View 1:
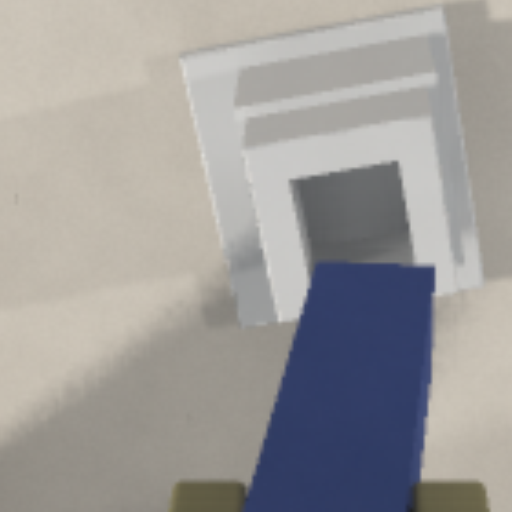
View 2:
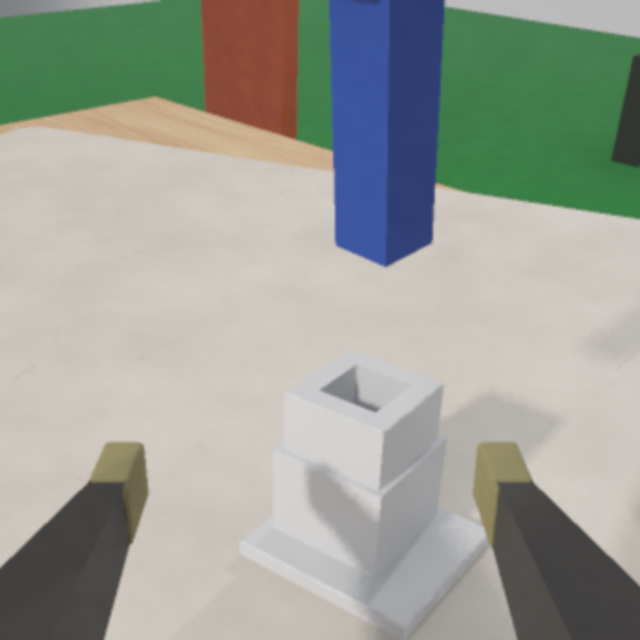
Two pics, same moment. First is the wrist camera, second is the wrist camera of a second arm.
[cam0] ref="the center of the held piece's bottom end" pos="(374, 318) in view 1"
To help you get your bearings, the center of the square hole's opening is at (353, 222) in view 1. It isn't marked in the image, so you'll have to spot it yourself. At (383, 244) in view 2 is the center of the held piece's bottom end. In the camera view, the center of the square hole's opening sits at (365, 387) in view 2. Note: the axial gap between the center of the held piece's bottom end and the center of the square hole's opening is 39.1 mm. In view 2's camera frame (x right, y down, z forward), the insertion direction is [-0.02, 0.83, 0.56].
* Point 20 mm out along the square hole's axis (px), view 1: (355, 266)
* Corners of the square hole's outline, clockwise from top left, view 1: (288, 179), (398, 160), (415, 264), (309, 282)
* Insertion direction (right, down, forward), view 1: [0.00, -0.47, 0.88]
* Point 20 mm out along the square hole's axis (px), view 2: (370, 318)
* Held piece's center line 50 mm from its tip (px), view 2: (386, 19)
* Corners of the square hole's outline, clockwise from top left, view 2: (318, 390), (356, 364), (411, 384), (375, 413)
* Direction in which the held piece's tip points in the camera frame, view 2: [0.04, 0.78, 0.63]
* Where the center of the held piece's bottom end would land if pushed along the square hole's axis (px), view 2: (373, 385)
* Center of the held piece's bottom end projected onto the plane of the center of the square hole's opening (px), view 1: (368, 226)
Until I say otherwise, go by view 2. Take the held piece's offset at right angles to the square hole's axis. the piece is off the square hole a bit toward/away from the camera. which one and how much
away, 1.4 mm
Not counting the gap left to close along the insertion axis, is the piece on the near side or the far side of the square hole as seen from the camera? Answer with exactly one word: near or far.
far
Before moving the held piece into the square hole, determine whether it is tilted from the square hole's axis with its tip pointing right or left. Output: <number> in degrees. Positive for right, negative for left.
3.2
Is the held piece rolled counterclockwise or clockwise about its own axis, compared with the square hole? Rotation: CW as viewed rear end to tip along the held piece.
Clockwise
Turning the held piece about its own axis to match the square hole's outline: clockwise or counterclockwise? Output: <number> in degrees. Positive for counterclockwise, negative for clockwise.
10.3
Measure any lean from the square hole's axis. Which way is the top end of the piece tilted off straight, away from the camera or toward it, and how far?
Toward the camera, 5.0 degrees
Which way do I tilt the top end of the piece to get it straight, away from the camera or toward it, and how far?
Away from the camera, 5.0 degrees
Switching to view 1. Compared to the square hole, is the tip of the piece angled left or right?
Right.
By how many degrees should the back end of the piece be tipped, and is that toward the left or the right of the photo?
6.0°, toward the right.
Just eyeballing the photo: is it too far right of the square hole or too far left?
It's too far right.
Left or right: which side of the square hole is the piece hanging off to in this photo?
right
